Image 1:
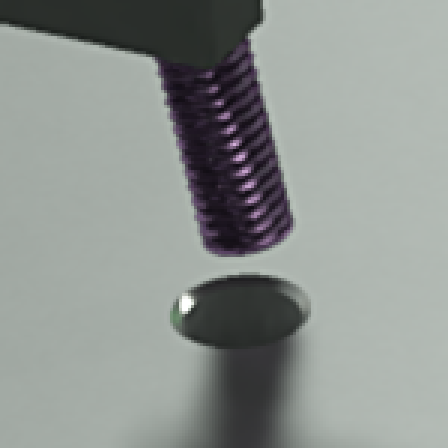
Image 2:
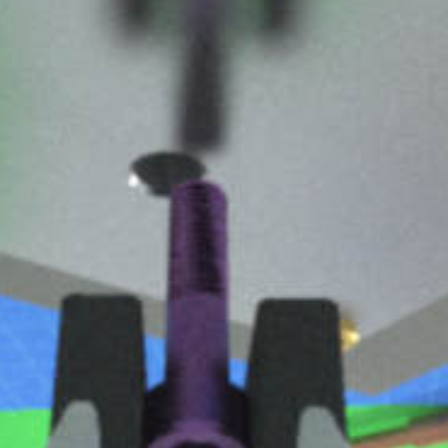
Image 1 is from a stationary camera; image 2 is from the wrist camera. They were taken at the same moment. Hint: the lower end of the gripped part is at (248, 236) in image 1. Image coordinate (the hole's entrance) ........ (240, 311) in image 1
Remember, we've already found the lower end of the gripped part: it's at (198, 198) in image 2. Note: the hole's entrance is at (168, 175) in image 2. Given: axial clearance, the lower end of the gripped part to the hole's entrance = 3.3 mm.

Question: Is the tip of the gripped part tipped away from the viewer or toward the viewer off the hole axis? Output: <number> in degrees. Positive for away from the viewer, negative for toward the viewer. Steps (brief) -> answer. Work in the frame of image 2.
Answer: Tip at (198, 198)
20 mm back along its center line: (197, 363)
If it were straight, that would be at (193, 382)
The difference has a component of 15.0 px toward the viewer
At about 4.27 px/mm, that's 15.0 / 4.27 = 3.5 mm
Its rear end leans asin(3.5 / 20) = 10° that way, so its tip points away from the viewer
Answer: +10
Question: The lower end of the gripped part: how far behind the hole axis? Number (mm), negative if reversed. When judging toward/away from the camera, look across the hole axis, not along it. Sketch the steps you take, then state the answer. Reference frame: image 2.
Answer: Image 2: tip at (198, 198), hole at (168, 175)
Image 1: tip at (248, 236), hole at (240, 311)
Let g be the gap along the axis, d the offset away from image 2's camera, and s the offset to the right in image 2
s ≈ 3.2 mm
In image 2 it looks 2.1 mm out along the axis: 0.83 g + 0.56 d - 0.01 s = 2.1
In image 1 it looks 4.5 mm out along the axis: 0.85 g - 0.3 d + 0.44 s = 4.5
Solving: g = 3.3 mm, d = -1.0 mm
Answer: -1.0
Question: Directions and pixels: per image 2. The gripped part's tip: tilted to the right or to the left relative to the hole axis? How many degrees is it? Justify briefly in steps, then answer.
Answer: Tip at (198, 198)
20 mm back along its center line: (197, 363)
If it were straight, that would be at (193, 382)
The difference has a component of 2.7 px to the right
At about 11.14 px/mm, that's 2.7 / 11.14 = 0.2 mm
Its rear end leans asin(0.2 / 20) = 1° that way, so its tip points to the left
Answer: Left, 1 degree
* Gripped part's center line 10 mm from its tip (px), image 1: (211, 87)
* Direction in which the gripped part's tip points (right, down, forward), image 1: [0.21, 0.81, 0.54]
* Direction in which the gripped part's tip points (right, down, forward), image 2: [0.03, -0.77, 0.63]
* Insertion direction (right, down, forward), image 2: [0.04, -0.87, 0.48]
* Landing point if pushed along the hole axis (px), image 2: (199, 171)
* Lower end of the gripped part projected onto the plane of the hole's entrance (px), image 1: (253, 282)
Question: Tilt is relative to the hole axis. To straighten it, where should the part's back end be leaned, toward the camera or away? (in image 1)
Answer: It should be leaned toward the camera.
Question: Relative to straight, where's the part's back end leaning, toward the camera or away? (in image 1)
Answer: It's leaning away from the camera.
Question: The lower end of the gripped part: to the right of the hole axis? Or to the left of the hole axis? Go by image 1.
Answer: Right
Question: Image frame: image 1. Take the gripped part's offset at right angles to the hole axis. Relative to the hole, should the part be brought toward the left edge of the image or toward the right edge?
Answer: It should be brought toward the left edge.
